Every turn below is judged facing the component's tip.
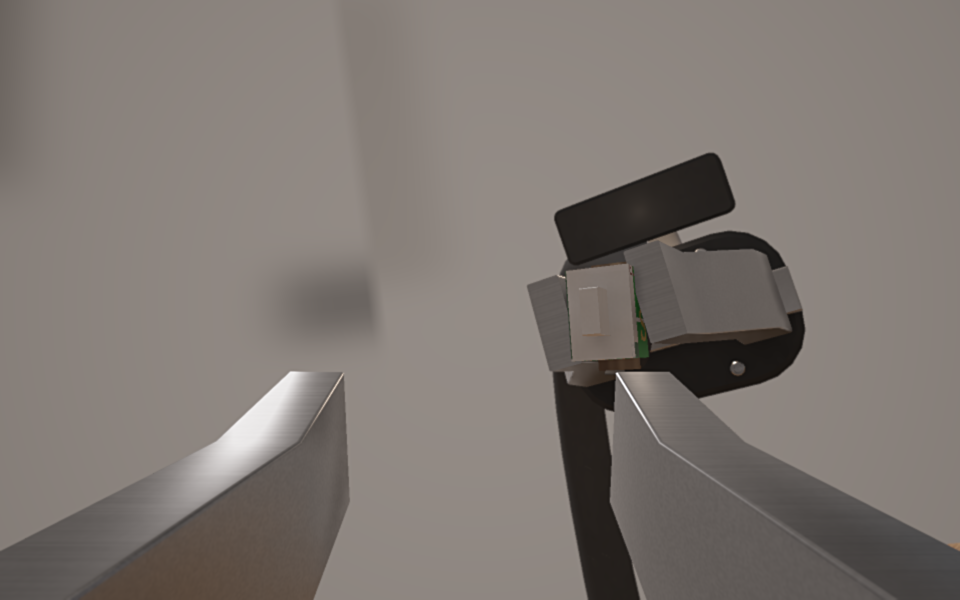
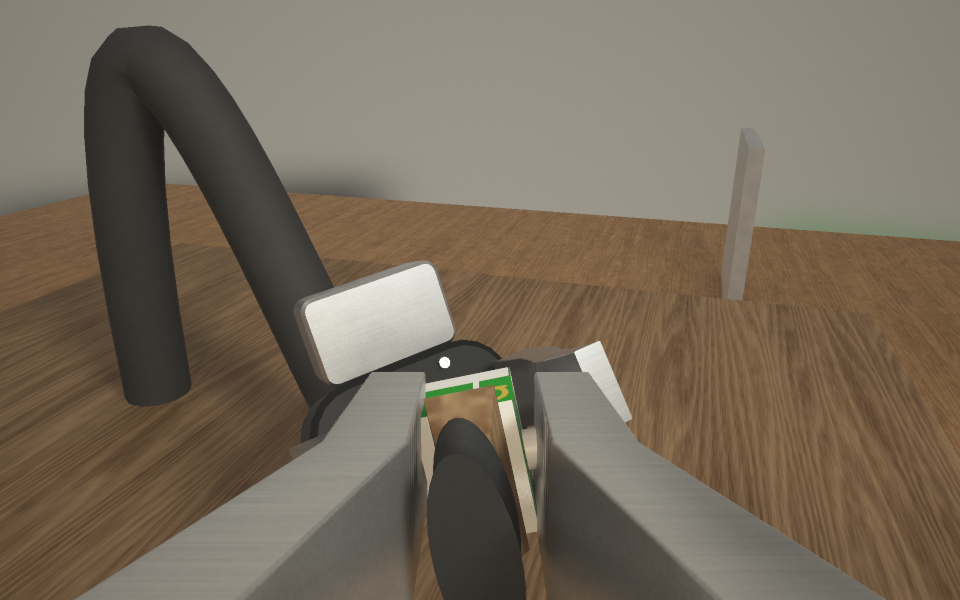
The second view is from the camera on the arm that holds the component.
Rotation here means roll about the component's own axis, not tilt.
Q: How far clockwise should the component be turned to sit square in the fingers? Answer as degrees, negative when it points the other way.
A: -12
